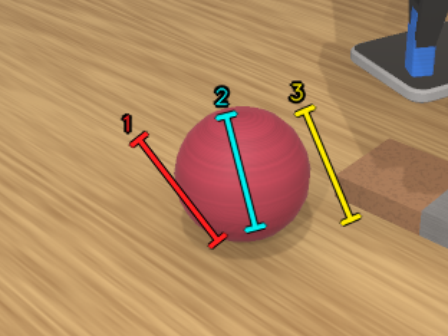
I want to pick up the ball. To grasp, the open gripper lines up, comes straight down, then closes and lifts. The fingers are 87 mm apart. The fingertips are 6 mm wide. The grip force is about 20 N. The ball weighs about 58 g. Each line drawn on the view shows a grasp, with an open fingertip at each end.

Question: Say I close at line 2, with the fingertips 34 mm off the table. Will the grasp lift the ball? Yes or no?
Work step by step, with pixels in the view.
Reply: Open fingertips: (226, 115) and (255, 227)
Way in: clear.
The fingers overlap it by 23 mm from their tips.
Width at the pads: 55 mm
Once gripped, the pads press on it about 10° from head-on.
Weight: about 58 g
Center of mass: (242, 173), 2 mm horizontally from the middle of where it's gripped
The pads can hold that.
Answer: Yes
